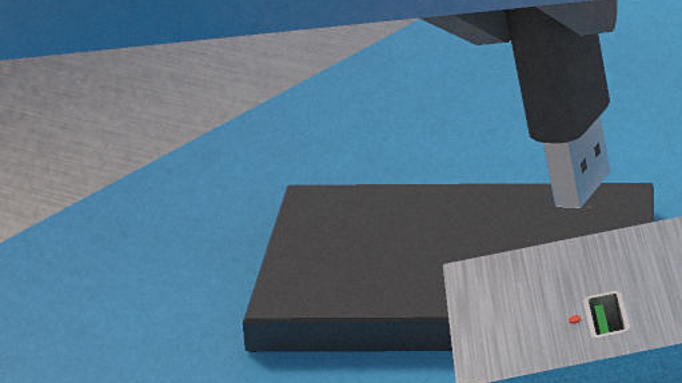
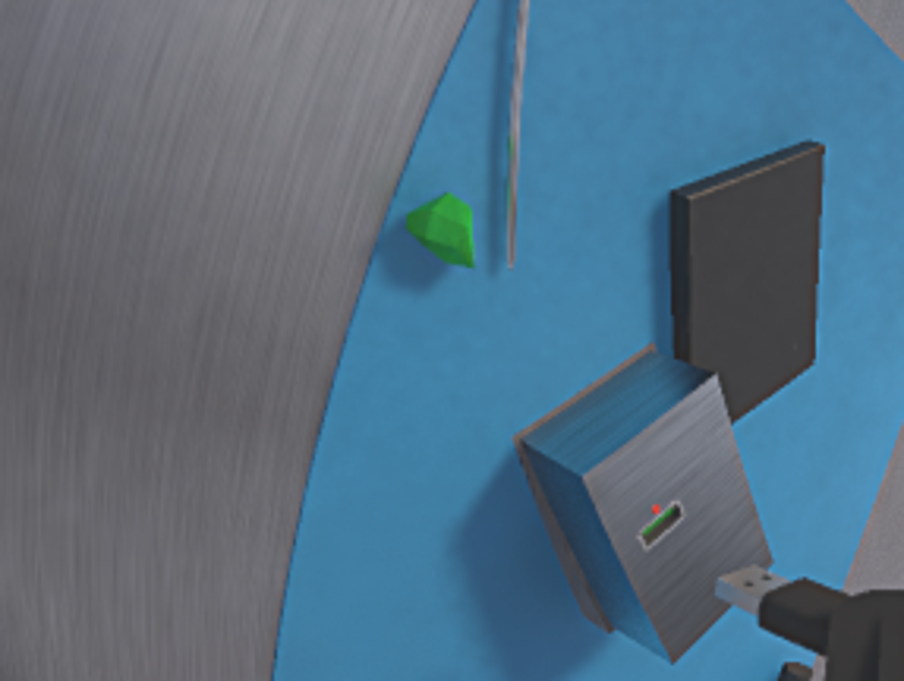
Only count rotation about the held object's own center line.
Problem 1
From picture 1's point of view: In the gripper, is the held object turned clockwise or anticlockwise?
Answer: Clockwise

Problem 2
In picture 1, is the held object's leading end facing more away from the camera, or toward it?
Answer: Away

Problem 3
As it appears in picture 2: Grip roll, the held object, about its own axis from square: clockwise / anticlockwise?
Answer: Clockwise

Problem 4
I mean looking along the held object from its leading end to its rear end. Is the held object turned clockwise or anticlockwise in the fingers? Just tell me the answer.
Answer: Anticlockwise

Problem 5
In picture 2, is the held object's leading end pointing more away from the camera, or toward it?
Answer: Away

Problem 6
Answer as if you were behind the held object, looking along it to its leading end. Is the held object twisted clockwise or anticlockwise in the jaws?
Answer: Clockwise
